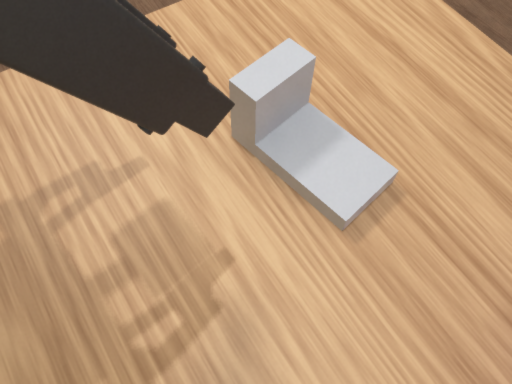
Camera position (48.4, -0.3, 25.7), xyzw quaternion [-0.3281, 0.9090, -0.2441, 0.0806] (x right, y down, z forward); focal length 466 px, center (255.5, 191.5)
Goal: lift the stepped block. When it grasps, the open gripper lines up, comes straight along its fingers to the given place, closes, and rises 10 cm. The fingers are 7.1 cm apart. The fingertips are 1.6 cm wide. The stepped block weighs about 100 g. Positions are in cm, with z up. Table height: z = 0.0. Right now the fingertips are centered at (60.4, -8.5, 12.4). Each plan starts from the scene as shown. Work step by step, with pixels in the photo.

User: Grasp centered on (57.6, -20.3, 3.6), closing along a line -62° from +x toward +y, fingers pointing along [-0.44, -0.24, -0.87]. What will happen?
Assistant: Open fingertips: (333, 117) and (345, 37)
Their height above the table: 3.6 cm
Way in: clear.
The fingers overlap it by 2.5 cm from their tips.
They only catch its edge, so the first finger pushes it aside.
Answer: A finger catches its edge, and pushes it aside.

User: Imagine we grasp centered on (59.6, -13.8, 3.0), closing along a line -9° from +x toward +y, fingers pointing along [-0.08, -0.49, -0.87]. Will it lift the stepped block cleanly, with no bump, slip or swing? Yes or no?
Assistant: Open fingertips: (213, 93) and (290, 164)
Their height above the table: 3.0 cm
Way in: clear.
The fingers overlap it by 1.2 cm from their tips.
Width at the pads: 2.2 cm
Once gripped, the pads press on it head-on.
Weight: about 100 g
Center of mass: (295, 127)
The pads can hold that.
Answer: Yes

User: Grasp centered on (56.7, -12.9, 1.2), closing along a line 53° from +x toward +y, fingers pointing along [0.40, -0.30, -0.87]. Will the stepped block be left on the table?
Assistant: Open fingertips: (220, 190) and (331, 168)
Their height above the table: 1.2 cm
Way in: a finger hits the stepped block at (351, 177).
Answer: Yes
